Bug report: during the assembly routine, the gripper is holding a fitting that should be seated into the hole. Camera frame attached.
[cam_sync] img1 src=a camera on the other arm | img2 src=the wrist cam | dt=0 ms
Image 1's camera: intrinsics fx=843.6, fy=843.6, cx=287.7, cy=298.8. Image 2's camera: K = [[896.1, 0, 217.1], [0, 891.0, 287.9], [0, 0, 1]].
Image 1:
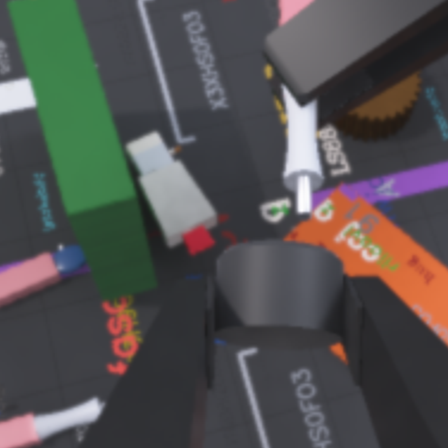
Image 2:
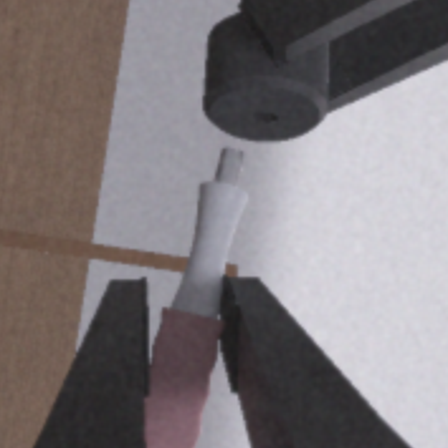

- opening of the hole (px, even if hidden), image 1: (278, 256)
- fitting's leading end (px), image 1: (304, 216)
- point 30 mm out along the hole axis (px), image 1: (283, 113)
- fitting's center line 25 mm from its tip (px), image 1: (301, 113)
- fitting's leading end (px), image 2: (233, 151)
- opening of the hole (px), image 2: (264, 117)
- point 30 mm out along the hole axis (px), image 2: (258, 260)
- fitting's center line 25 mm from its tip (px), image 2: (203, 276)
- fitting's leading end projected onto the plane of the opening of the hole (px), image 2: (235, 102)
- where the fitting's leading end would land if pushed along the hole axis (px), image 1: (302, 265)
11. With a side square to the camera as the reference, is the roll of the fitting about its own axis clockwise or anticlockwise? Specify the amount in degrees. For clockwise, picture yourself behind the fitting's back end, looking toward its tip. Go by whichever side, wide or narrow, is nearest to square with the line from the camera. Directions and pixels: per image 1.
Unclear from this view: probably between 39° clockwise and 12° anticlockwise. A closer look or another angle would help.
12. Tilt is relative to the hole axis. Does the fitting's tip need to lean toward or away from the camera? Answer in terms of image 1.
It needs to lean away from the camera.
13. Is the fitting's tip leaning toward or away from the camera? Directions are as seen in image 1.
It's leaning toward the camera.
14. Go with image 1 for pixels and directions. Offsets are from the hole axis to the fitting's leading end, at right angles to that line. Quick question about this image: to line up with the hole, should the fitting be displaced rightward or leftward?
It should be displaced leftward.
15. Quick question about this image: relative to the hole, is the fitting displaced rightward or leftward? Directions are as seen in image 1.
It's displaced rightward.
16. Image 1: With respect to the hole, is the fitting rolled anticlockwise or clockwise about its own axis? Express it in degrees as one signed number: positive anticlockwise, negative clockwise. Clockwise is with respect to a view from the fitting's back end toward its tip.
0
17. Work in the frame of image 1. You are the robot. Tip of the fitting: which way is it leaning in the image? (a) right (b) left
a
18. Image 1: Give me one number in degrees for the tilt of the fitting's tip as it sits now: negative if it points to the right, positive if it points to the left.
-3°
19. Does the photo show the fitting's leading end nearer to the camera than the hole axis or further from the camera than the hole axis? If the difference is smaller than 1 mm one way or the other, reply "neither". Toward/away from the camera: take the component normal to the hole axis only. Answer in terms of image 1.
further
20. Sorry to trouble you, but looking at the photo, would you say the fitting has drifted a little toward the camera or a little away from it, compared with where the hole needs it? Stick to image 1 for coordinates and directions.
away
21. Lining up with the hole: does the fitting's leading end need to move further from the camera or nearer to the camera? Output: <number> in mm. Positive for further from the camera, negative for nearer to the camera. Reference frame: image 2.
+5
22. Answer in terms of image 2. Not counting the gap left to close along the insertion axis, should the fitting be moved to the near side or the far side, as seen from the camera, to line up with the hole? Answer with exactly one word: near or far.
far
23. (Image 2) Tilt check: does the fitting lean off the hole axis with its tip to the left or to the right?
right
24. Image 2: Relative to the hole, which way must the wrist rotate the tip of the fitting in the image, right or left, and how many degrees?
Left, 10 degrees
